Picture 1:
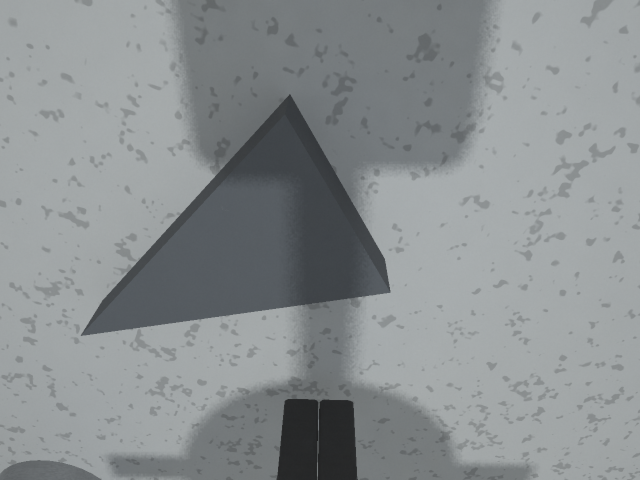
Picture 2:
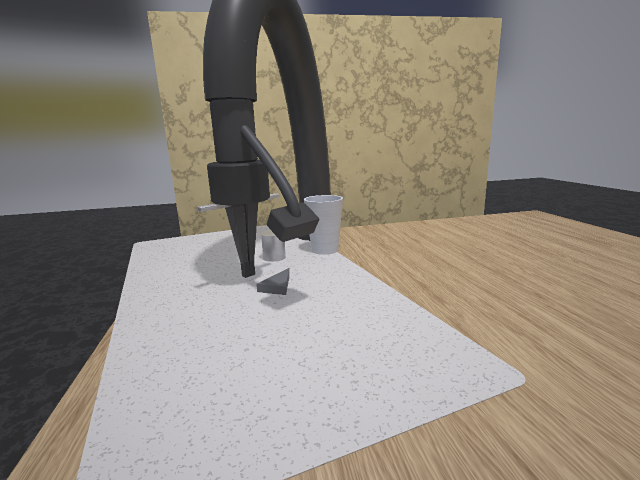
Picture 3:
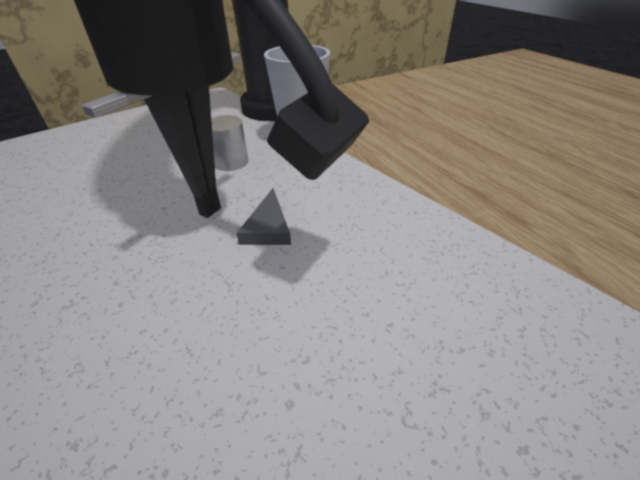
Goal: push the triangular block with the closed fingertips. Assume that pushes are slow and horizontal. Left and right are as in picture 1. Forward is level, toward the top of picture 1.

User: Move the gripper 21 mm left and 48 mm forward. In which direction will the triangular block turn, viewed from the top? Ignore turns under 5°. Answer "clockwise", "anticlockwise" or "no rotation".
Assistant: clockwise

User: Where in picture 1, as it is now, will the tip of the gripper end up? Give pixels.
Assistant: [221, 262]

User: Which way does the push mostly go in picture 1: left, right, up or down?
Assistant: up

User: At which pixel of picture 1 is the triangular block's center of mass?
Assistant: [249, 241]

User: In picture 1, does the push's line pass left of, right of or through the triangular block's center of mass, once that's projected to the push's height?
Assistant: Left of it

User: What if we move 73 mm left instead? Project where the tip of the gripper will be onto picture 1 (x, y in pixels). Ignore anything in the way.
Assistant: [46, 409]
